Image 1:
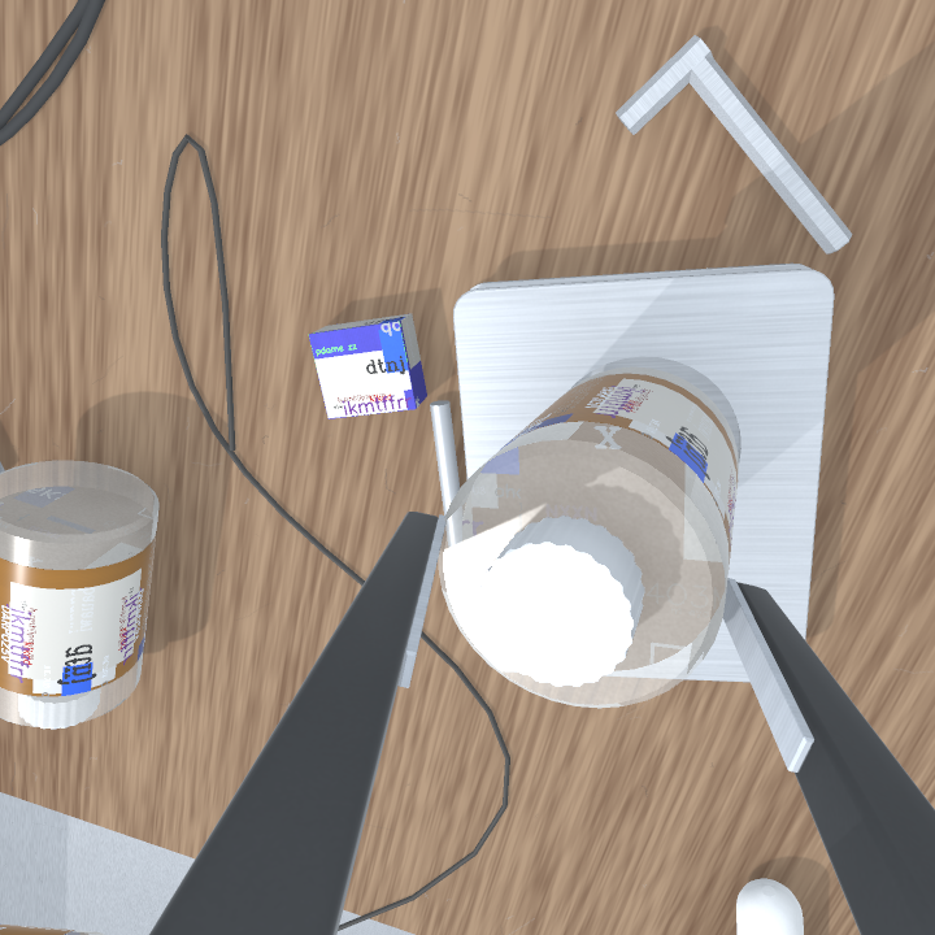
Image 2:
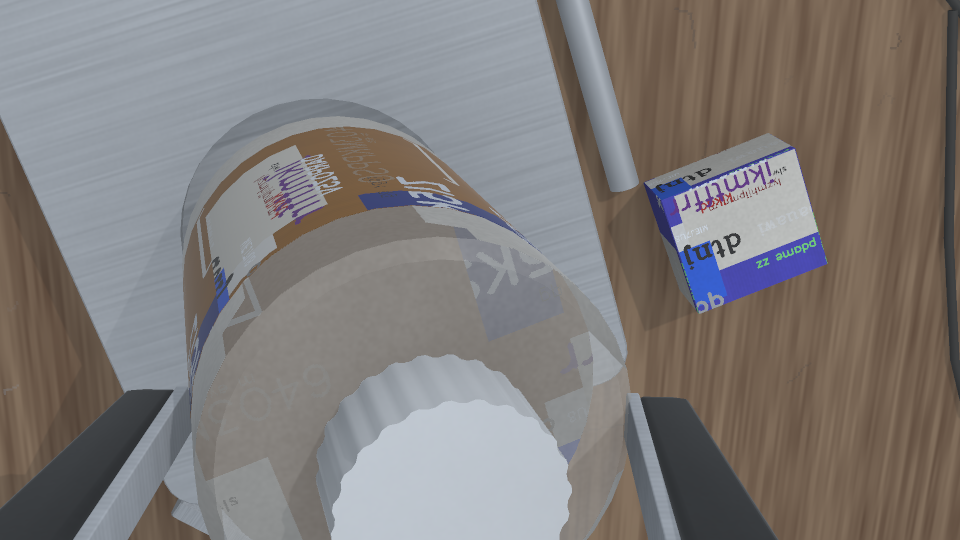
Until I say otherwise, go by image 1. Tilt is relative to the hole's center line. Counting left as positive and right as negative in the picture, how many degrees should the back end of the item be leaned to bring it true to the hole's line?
-10°
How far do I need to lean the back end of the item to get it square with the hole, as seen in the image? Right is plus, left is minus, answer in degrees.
10°
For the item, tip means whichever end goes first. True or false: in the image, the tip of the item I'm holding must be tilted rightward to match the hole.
False
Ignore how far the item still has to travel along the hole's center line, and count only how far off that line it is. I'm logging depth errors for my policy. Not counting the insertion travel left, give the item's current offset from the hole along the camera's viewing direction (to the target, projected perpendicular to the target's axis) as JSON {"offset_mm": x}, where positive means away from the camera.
{"offset_mm": -0.8}
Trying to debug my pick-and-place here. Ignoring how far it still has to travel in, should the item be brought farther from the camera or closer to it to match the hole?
Farther
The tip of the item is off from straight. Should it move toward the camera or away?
toward
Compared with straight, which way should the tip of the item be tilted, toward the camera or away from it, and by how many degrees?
Toward the camera, 4°
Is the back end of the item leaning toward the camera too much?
Yes
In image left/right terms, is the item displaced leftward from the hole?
Yes
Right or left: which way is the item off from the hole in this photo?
It's off to the left.
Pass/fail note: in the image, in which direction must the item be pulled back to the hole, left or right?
Right
